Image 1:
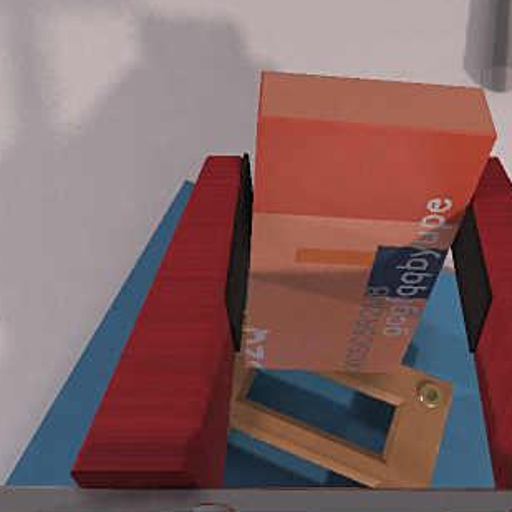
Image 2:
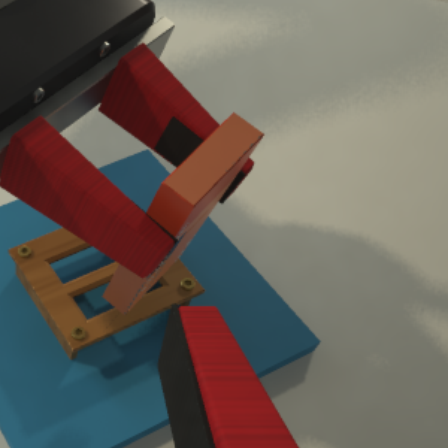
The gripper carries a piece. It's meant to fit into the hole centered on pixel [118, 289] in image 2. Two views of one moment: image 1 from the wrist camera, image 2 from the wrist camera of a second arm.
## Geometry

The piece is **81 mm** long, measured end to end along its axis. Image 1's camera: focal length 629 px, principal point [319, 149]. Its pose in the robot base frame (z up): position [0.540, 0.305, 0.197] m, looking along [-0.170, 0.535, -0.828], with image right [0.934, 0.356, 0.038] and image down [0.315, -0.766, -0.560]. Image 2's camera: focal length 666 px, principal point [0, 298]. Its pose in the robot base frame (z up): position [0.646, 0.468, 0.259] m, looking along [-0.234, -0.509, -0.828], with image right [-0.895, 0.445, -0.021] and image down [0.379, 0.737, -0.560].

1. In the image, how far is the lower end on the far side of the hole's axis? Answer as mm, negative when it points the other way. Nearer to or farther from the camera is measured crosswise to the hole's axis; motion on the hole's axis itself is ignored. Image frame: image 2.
-3.0

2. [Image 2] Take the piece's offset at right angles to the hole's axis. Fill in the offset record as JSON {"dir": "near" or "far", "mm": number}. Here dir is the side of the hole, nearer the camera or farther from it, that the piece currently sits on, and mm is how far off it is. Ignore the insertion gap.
{"dir": "near", "mm": 3.0}

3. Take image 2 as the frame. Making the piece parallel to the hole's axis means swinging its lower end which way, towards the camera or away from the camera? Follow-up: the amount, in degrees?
Towards, 8 degrees

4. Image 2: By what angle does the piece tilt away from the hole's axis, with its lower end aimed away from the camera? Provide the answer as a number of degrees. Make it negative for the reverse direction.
8

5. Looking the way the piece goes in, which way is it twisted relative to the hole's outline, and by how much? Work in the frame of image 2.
Counterclockwise, 21°

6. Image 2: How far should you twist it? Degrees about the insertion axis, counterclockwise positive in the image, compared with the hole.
-21
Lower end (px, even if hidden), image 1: [320, 349]
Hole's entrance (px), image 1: [321, 400]
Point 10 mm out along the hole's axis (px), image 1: [322, 391]
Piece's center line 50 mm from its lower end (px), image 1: [349, 223]
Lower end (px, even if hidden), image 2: [141, 276]
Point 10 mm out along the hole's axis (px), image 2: [121, 276]
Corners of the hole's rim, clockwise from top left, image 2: [72, 295], [147, 262], [164, 284], [87, 318]
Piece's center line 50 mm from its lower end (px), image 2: [181, 212]
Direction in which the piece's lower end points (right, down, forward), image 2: [-0.07, 0.40, 0.91]
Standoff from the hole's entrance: 16.6 mm
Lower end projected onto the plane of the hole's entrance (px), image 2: [135, 299]
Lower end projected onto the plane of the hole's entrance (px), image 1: [318, 367]

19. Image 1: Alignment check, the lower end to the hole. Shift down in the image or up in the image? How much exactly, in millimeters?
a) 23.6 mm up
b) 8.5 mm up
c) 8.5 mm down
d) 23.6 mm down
c

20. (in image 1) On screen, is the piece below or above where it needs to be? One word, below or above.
above
